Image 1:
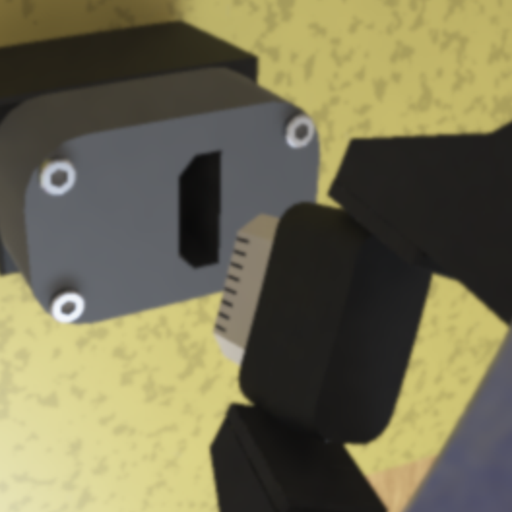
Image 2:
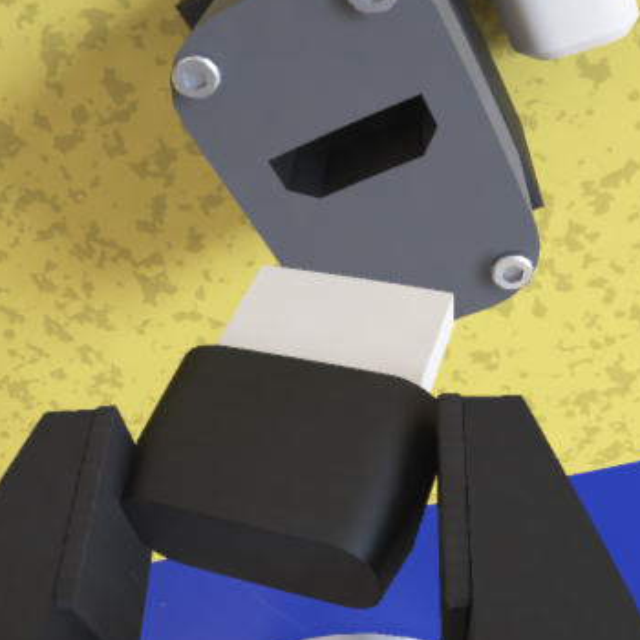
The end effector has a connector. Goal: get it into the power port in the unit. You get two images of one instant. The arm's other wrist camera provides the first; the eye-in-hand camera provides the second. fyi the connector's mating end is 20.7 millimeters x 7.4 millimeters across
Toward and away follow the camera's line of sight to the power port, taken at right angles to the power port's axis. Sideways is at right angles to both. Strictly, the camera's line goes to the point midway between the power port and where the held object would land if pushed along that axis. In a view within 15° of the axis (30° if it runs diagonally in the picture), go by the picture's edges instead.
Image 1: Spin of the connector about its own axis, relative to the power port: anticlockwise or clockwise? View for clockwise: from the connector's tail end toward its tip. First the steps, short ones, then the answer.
Across its tip, its midline runs from (227, 356) to (264, 214)
Matched to the power port, that would run from (252, 355) to (238, 214)
So it's rolled about 23° clockwise
Answer: Clockwise
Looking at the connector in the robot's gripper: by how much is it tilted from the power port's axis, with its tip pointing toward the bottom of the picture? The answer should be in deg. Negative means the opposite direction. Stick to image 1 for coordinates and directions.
+11
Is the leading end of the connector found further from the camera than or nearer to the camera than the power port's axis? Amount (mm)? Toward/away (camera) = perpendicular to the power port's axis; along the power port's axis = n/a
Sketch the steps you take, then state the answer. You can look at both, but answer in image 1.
Image 1: tip at (246, 286), power port at (199, 212)
Image 2: tip at (358, 301), power port at (356, 152)
Let g be the gap along the axis, d the offset away from image 1's camera, and s the offset downward in image 1
s ≈ 3.1 mm
In image 1 it looks 11.9 mm out along the axis: 0.61 g + 0.8 d - 0.01 s = 11.9
In image 2 it looks 15.7 mm out along the axis: 0.44 g - 0.86 d + 0.26 s = 15.7
Solving: g = 25.3 mm, d = -4.4 mm
Answer: Nearer, 4.4 mm
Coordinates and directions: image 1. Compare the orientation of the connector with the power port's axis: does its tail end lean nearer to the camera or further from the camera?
Nearer
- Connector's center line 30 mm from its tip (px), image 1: (370, 338)
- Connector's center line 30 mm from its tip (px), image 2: (251, 542)
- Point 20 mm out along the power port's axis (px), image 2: (348, 234)
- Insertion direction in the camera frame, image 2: [0.00, -0.78, 0.63]
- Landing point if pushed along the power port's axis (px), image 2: (367, 187)
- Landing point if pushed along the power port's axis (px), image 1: (172, 212)
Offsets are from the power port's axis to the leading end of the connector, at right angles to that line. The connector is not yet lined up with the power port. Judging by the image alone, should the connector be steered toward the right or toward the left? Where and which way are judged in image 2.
Toward the left
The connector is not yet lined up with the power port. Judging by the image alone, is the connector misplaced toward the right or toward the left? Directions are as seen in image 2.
Toward the right
